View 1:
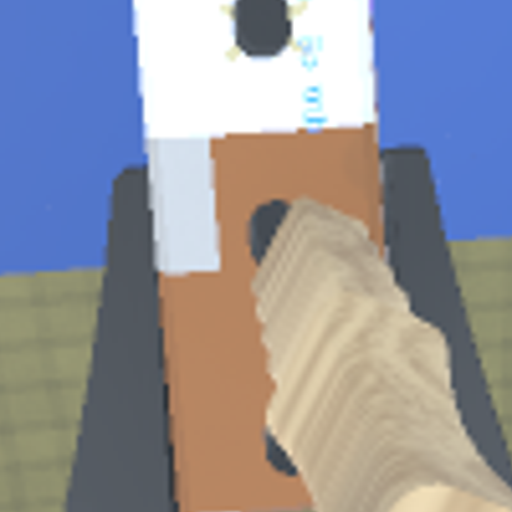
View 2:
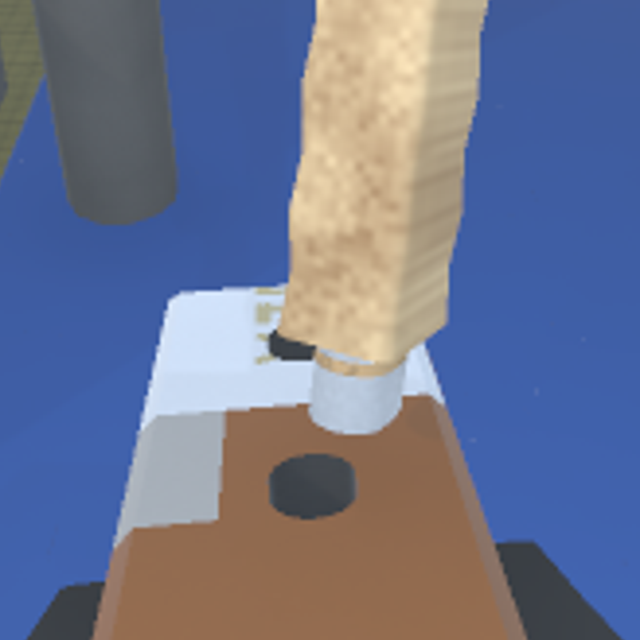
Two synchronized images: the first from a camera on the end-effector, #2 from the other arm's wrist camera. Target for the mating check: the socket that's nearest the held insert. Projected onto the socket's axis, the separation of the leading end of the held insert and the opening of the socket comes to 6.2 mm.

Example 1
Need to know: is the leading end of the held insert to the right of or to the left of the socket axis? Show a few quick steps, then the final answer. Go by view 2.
Tip at [355, 412], socket at [312, 484]
Gap along the axis ≈ 6.2 mm
Pushed straight in, it lands at [357, 475]
Its miss has a component of 45.4 px to the right
Scale that way ≈ 11.59 px/mm
Offset = 45.4 / 11.59 = 3.9 mm
Final answer: Right
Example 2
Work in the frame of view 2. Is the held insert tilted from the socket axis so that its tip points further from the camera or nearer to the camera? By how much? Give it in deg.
3 degrees nearer
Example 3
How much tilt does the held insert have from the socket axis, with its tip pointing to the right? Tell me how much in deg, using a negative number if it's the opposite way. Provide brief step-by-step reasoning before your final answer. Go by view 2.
Tip at [355, 412]
30 mm back along its center line: [396, 65]
If it were straight, that would be at [341, 66]
The difference has a component of 56.9 px to the right
At about 12.72 px/mm, that's 56.9 / 12.72 = 4.5 mm
Its rear end leans asin(4.5 / 30) = 9° that way, so its tip points to the left
Final answer: -9
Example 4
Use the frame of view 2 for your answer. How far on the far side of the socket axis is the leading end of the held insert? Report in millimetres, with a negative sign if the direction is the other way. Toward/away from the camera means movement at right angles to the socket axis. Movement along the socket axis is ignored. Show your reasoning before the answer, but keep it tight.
View 2: tip at [355, 412], socket at [312, 484]
View 1: tip at [304, 243], socket at [277, 236]
Let g be the gap along the axis, d the offset away from view 2's camera, and s the offset to the right in view 2
s ≈ 3.9 mm
In view 2 it looks 5.7 mm out along the axis: 0.85 g + 0.53 d - 0.01 s = 5.7
In view 1 it looks 0.2 mm out along the axis: 0.31 g - 0.92 d - 0.24 s = 0.2
Solving: g = 6.2 mm, d = 0.9 mm
Final answer: +0.9
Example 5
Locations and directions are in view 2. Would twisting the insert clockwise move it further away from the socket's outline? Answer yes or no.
Yes
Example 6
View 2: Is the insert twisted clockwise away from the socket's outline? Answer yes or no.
Yes
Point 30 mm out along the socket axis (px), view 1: [258, 318]
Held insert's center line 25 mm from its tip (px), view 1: [325, 298]
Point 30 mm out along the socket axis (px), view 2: [294, 148]
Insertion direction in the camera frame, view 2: [0.02, 0.96, 0.28]
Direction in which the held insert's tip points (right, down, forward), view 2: [-0.12, 0.97, 0.21]
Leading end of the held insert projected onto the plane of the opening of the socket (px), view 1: [306, 229]
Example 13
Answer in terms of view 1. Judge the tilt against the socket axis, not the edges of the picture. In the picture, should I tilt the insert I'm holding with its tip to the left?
No
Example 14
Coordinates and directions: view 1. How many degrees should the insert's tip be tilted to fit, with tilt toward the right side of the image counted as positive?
8°
